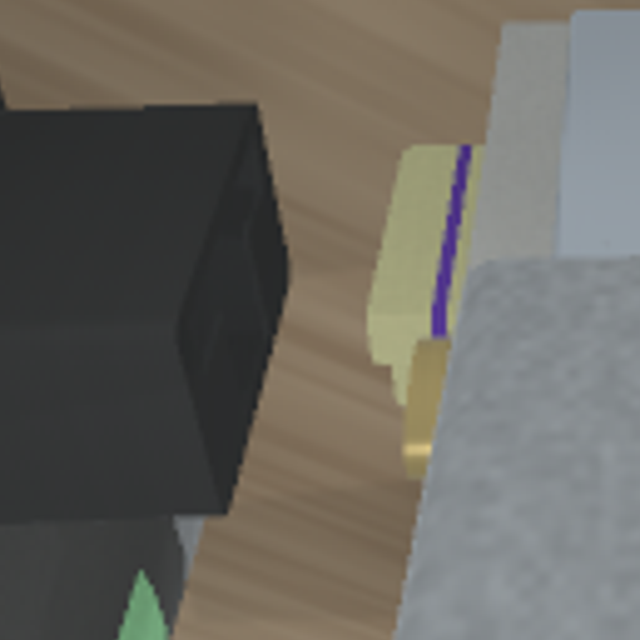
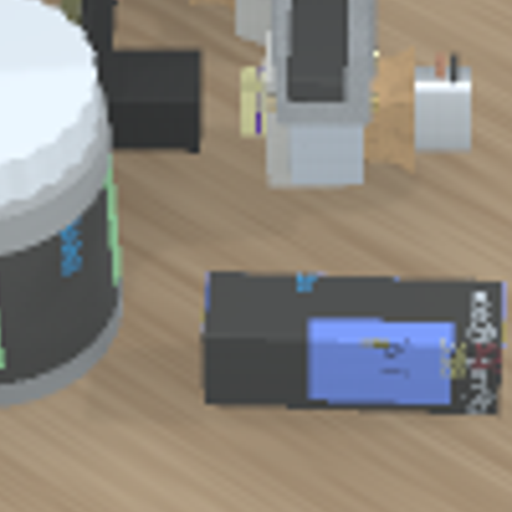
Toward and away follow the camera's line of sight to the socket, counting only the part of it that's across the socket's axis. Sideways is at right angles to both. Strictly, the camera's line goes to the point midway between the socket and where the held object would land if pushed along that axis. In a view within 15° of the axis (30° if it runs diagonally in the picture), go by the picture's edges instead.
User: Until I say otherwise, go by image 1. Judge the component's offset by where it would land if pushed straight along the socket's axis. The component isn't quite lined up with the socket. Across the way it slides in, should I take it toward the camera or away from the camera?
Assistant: toward
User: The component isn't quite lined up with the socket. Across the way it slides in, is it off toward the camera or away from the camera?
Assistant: away
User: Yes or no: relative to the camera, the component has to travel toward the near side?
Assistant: Yes
